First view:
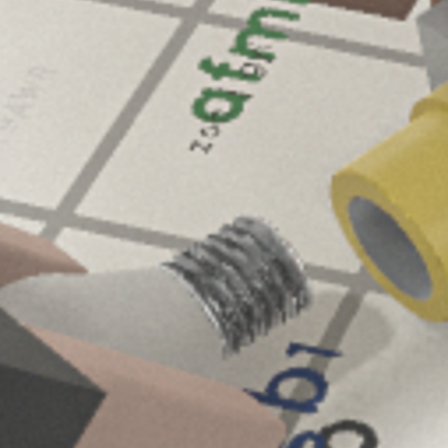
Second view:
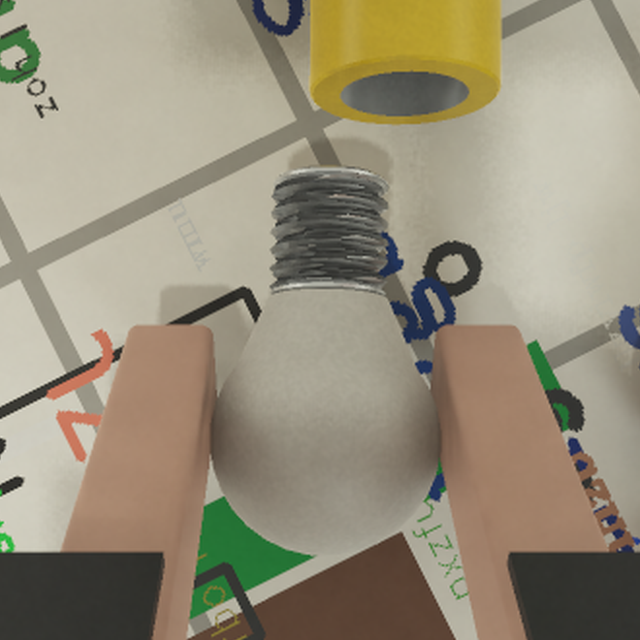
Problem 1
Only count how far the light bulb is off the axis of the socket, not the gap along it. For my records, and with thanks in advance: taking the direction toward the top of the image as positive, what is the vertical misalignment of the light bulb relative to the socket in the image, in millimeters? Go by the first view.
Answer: +8 mm
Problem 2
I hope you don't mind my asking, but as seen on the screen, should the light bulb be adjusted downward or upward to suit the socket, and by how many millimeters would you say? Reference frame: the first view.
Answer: Downward, 8 mm
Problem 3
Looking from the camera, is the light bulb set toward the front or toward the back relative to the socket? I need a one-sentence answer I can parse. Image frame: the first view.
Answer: It is set toward the back.
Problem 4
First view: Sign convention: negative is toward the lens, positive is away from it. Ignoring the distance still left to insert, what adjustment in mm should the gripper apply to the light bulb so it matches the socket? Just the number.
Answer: -7
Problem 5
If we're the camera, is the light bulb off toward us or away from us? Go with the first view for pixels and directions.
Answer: away from us
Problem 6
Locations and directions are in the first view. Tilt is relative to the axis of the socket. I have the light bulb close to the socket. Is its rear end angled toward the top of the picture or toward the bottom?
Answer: Top
